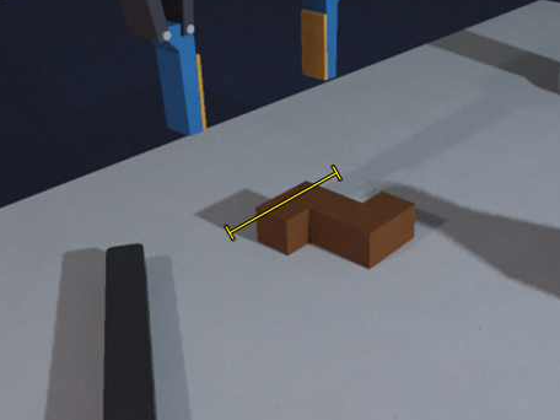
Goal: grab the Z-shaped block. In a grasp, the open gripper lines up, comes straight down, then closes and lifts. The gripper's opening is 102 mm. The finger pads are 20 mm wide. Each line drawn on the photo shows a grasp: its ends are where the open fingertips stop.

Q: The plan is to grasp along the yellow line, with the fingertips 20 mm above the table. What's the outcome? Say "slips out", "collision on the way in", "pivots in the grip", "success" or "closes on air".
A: success
